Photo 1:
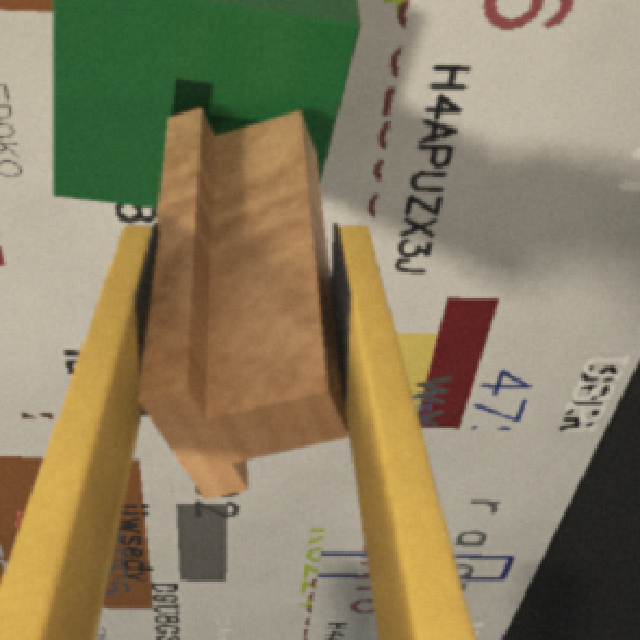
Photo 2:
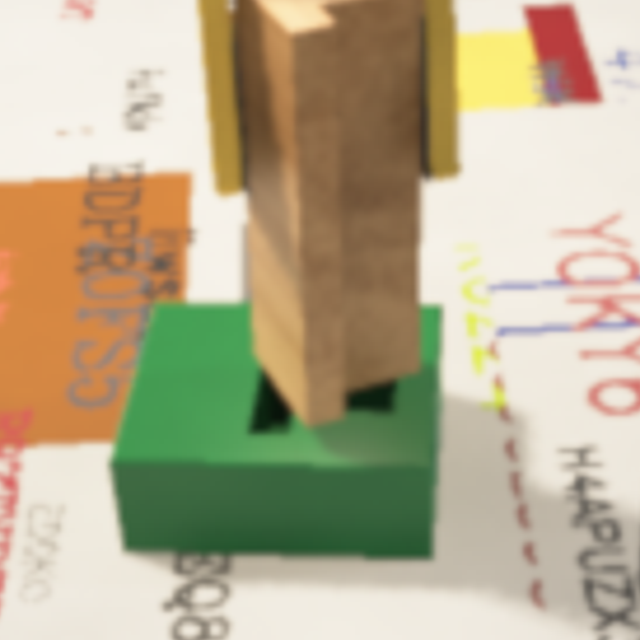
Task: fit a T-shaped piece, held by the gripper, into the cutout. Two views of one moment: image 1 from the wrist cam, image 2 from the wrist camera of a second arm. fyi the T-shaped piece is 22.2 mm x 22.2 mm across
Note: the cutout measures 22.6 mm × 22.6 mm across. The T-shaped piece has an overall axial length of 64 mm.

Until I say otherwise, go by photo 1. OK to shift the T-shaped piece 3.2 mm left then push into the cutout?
Not yet. Turn the T-shaped piece 28° clockwise, as seen from its tail end. Then make that move, and push it straight in.
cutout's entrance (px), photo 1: (231, 140)
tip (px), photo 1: (249, 150)
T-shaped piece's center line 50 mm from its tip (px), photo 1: (252, 351)
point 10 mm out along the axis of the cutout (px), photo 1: (230, 173)
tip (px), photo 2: (344, 372)
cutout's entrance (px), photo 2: (325, 392)
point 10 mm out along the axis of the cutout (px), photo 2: (322, 341)
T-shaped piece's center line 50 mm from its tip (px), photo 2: (338, 83)
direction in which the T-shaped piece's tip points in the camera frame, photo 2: [0.03, 0.78, 0.63]
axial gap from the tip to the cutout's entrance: 3.4 mm
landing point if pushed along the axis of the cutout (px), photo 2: (345, 389)
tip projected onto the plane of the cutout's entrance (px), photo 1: (249, 139)
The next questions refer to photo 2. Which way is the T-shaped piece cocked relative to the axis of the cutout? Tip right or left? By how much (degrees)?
left, 1°
